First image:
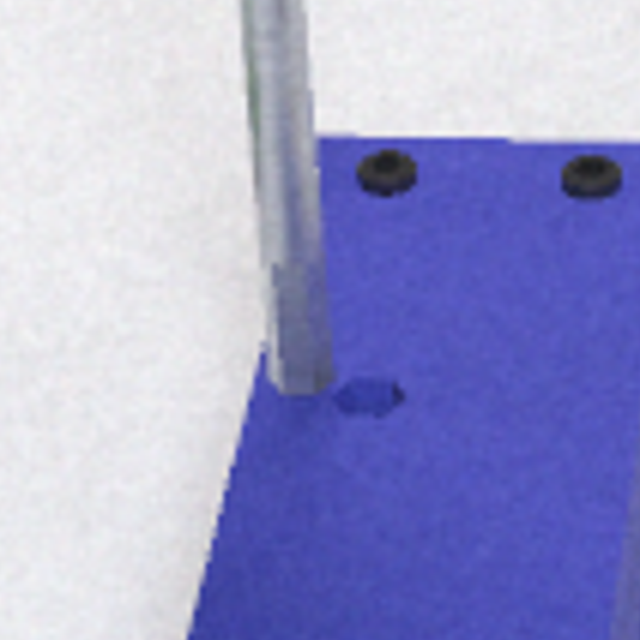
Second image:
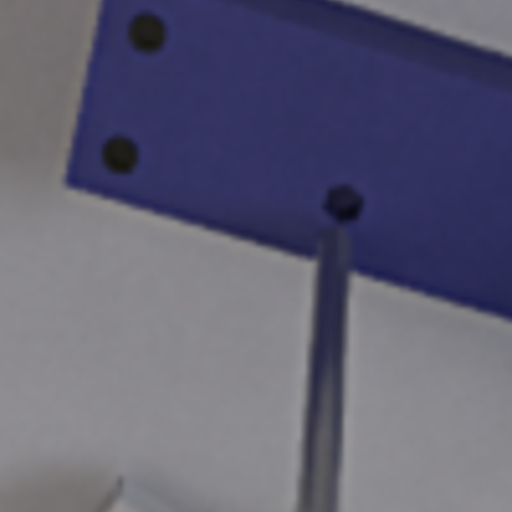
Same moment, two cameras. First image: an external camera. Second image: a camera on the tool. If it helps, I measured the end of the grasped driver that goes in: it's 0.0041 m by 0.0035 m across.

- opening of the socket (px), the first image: [368, 397]
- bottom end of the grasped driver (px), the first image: [302, 382]
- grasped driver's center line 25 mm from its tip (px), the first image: [274, 39]
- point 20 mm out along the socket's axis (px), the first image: [348, 124]
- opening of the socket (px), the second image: [343, 204]
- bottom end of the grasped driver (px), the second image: [334, 241]
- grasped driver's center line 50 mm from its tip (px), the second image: [321, 445]
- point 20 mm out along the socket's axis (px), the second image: [340, 274]
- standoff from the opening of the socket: 1 mm
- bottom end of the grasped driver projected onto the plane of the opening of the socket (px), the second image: [334, 238]
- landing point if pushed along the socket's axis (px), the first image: [303, 396]
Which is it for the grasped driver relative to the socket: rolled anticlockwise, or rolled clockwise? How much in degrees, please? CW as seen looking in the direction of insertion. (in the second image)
Unclear from this view: probably between 12° clockwise and 22° anticlockwise. I'd look again from closer, or from another side.
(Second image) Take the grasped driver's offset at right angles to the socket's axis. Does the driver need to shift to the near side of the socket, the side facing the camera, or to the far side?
near
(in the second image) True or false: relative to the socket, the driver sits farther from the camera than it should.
True
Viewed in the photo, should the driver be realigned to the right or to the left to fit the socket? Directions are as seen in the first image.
Right
